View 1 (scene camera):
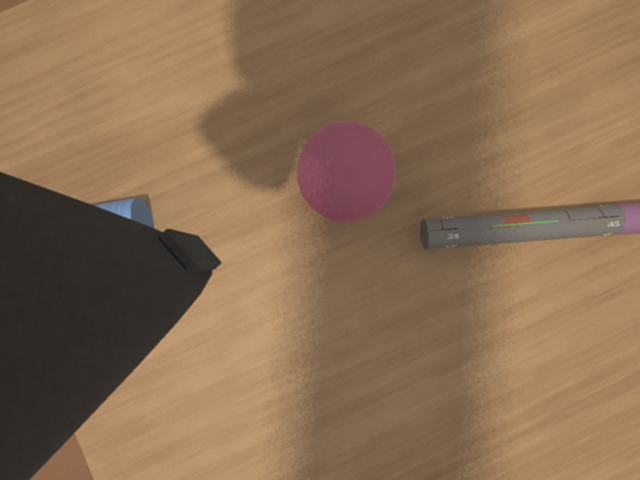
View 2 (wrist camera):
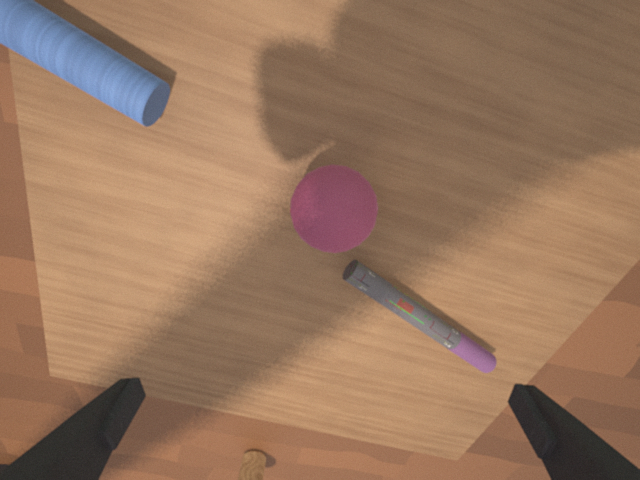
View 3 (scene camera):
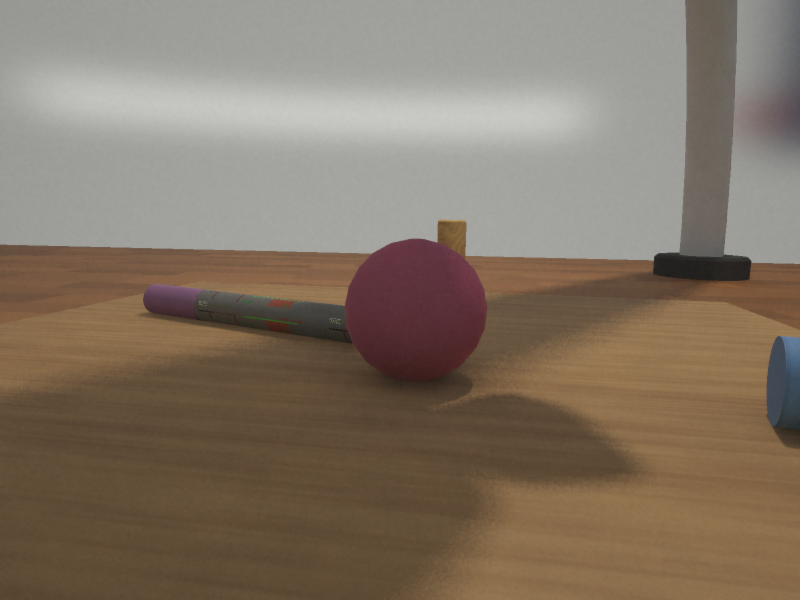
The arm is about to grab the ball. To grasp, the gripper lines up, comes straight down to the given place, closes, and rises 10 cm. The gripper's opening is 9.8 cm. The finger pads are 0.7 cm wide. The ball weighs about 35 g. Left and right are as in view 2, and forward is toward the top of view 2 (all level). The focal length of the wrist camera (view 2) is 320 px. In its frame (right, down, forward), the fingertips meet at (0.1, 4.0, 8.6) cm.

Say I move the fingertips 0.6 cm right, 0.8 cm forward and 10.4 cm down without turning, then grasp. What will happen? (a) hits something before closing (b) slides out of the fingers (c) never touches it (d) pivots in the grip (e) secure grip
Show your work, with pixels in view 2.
Open fingertips: (248, 211) and (428, 213)
Their height above the table: 2.7 cm
Way in: clear.
The fingers overlap it by 2.1 cm from their tips.
Width at the pads: 4.6 cm
Once gripped, the pads press on it about 10° from head-on.
Weight: about 35 g
Center of mass: (333, 209), 0.1 cm horizontally from the middle of where it's gripped
The pads can hold that.
Answer: e

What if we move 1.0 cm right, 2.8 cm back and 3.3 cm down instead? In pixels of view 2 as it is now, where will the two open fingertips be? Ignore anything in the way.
(228, 363) and (474, 366)

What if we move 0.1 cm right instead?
(148, 385) and (514, 392)
